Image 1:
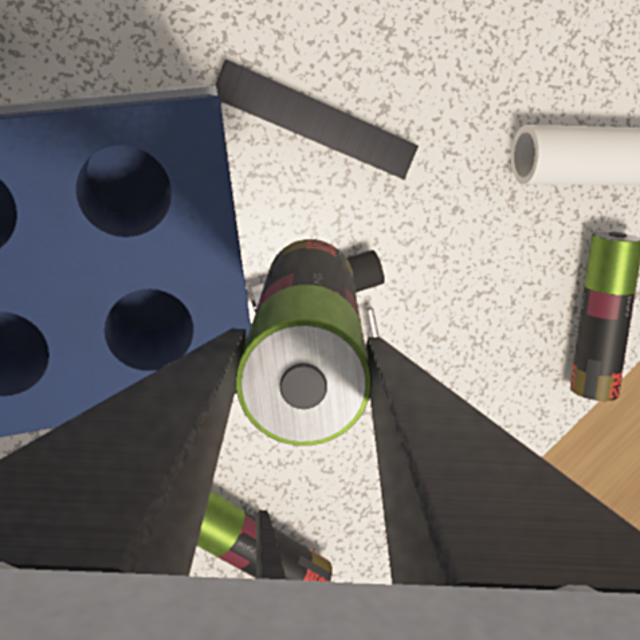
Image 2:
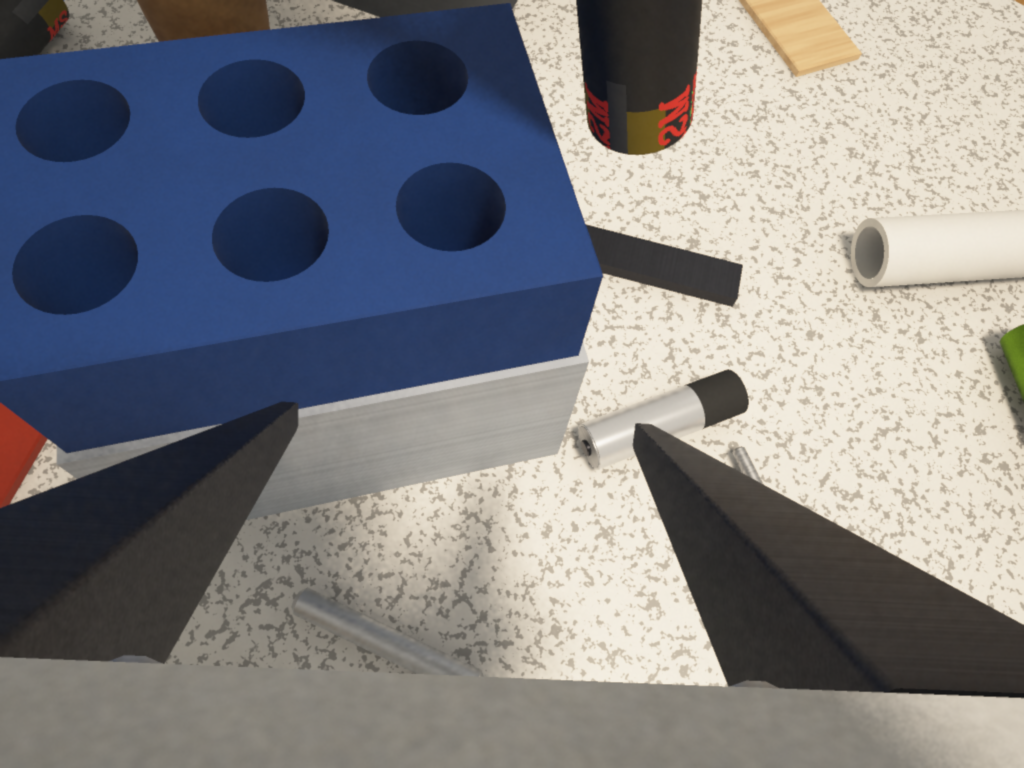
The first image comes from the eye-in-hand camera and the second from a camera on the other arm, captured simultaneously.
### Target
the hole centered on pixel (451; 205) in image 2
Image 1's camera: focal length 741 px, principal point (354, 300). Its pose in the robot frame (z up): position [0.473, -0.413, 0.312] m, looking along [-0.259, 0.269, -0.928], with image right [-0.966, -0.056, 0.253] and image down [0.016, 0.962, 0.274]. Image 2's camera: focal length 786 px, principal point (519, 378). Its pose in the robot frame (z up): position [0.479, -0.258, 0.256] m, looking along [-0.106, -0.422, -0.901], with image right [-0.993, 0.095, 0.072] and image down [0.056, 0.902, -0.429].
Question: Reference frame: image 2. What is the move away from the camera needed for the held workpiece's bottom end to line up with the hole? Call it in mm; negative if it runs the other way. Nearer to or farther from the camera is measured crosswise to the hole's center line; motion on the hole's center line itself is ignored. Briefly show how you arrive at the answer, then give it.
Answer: Image 2: leading end at (639, 114), hole at (451, 205)
Image 1: leading end at (310, 280), hole at (149, 330)
Let g be the gap along the axis, d the offset away from image 2's camera, and s the offset to the right in image 2
s ≈ 34.0 mm
In image 2 it looks 17.9 mm out along the axis: 0.61 g + 0.78 d - 0.14 s = 17.9
In image 1 it looks -12.2 mm out along the axis: 0.31 g - 0.93 d + 0.19 s = -12.2
Solving: g = 8.1 mm, d = 22.8 mm
Answer: -22.8
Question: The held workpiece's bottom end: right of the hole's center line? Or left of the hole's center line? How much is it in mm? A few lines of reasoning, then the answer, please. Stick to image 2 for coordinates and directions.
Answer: Leading end at (639, 114), hole at (451, 205)
Gap along the axis ≈ 8.1 mm
Pushed straight in, it lands at (631, 143)
Its miss has a component of 168.8 px right
Scale that way ≈ 4.96 px/mm
Offset = 168.8 / 4.96 = 34.0 mm
Answer: 34.0 mm right
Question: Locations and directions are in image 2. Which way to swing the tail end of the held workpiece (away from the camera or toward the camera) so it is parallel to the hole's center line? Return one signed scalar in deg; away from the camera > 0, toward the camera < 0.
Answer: +2
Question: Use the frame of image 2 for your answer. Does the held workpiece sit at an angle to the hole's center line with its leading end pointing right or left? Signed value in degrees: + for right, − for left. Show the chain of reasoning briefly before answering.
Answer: Leading end at (639, 114)
20 mm back along its center line: (639, 32)
If it were straight, that would be at (663, 31)
The difference has a component of 24.0 px left
At about 5.69 px/mm, that's 24.0 / 5.69 = 4.2 mm
Its tail end leans asin(4.2 / 20) = 12° that way, so its leading end points right
Answer: +12
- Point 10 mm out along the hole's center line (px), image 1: (149, 343)
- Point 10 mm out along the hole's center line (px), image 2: (450, 171)
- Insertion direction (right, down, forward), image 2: [-0.07, 0.43, 0.90]
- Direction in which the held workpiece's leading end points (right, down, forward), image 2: [0.14, 0.42, 0.90]
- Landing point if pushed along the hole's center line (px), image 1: (304, 272)
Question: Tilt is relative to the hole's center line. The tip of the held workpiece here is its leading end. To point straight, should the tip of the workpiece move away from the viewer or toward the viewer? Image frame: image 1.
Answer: toward
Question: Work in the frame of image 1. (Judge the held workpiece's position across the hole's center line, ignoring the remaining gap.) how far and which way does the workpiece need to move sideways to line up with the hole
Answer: 40.9 mm left
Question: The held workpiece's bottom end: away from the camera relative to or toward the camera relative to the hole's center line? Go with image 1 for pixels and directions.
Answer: Toward
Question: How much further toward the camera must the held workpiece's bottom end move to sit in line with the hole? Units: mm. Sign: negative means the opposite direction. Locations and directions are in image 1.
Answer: -1.5
